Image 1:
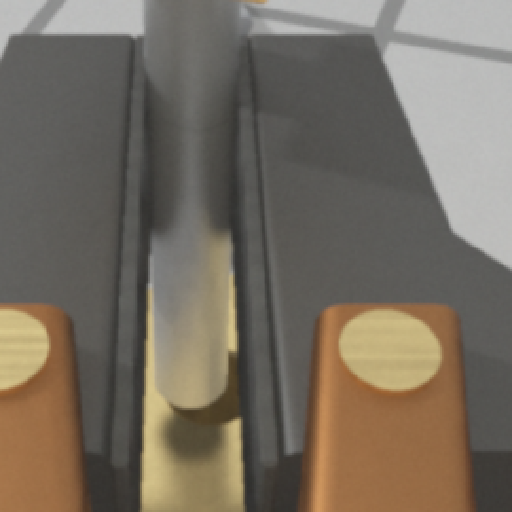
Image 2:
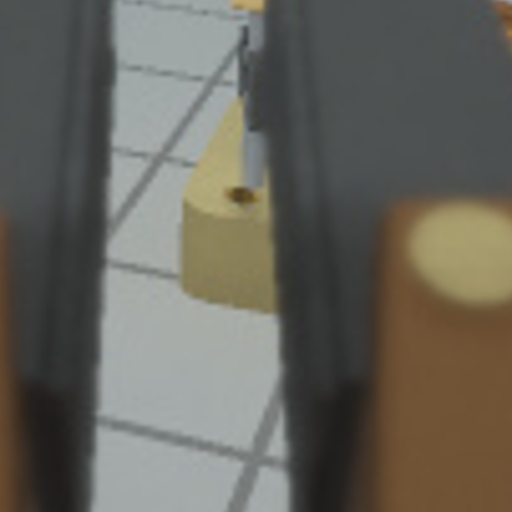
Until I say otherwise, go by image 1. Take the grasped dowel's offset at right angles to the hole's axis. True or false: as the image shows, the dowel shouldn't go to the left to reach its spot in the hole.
True

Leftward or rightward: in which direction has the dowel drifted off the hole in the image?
Leftward

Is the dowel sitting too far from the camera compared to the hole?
No

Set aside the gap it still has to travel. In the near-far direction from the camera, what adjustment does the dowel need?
Move it farther from the camera.

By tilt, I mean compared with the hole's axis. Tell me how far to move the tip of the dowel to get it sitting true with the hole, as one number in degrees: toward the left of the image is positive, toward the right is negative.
-2°

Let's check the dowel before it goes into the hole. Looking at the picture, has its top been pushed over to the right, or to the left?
Right

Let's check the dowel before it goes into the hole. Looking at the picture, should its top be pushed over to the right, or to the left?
Left
